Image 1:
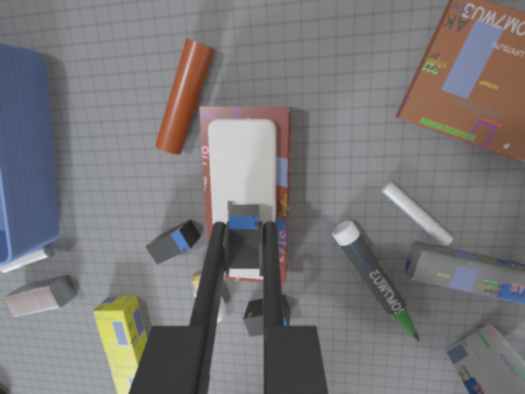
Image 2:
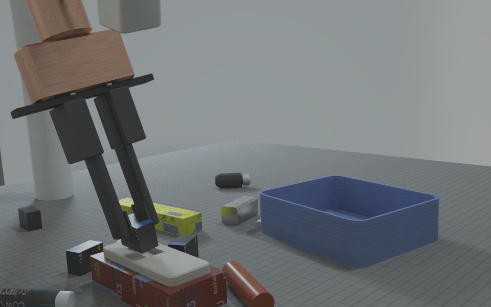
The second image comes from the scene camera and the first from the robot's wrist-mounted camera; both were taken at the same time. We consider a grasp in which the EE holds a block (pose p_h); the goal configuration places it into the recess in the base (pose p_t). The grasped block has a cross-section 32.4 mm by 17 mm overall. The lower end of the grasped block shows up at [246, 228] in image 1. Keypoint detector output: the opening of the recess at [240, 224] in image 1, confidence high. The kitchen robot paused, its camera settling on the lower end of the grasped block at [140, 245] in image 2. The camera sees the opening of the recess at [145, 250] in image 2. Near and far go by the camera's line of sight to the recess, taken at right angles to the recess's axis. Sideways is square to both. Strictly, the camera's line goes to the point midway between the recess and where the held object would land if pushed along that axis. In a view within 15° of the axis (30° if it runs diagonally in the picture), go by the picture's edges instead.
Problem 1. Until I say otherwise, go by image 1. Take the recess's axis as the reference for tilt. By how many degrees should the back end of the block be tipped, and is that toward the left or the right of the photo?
7°, toward the left.

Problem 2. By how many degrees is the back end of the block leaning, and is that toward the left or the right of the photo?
7°, toward the right.

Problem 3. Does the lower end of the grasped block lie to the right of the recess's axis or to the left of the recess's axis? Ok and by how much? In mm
right, 4 mm

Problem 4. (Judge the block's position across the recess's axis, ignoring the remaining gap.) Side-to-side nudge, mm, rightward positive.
-4 mm

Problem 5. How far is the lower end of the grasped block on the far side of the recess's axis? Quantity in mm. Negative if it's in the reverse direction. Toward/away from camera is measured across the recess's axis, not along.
-3

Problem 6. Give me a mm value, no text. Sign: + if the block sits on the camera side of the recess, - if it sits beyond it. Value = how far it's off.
3

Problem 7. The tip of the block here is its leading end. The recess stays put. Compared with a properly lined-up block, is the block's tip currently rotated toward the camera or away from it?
The tip is rotated 6° away from the camera.

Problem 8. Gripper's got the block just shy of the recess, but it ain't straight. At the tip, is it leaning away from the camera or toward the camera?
Away

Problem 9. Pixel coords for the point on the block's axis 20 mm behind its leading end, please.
[244, 240]

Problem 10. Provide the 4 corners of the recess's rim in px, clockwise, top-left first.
[227, 200], [253, 201], [254, 248], [228, 246]

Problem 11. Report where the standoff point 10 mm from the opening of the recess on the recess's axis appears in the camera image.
[237, 230]

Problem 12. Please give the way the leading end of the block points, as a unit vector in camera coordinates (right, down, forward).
[0.00, -0.25, 0.97]

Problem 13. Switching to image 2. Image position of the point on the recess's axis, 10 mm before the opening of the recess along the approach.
[144, 239]

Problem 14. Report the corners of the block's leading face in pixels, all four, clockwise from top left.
[121, 244], [138, 237], [158, 245], [142, 253]

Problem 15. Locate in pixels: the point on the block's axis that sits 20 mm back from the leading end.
[135, 224]

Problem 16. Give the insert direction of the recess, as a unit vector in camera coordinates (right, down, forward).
[0.04, 0.98, 0.18]

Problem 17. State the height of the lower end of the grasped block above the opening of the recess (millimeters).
6 mm

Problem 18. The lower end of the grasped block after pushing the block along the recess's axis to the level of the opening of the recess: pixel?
[140, 251]

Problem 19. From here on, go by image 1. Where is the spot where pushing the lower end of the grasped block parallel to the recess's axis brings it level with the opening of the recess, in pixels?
[248, 225]
